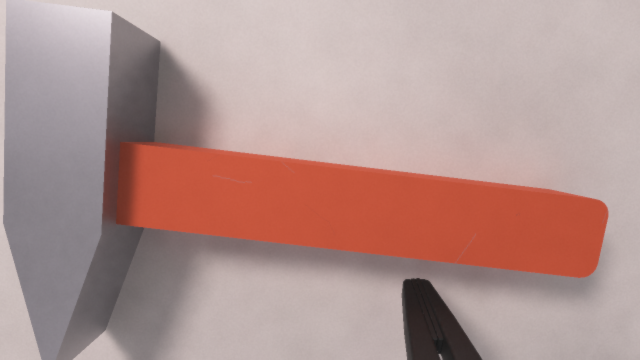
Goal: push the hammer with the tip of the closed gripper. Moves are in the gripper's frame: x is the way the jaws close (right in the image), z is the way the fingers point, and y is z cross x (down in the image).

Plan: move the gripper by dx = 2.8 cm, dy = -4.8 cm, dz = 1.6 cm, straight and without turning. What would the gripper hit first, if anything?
The hammer

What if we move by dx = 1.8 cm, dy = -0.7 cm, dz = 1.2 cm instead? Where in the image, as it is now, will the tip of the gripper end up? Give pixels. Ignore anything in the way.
(456, 246)
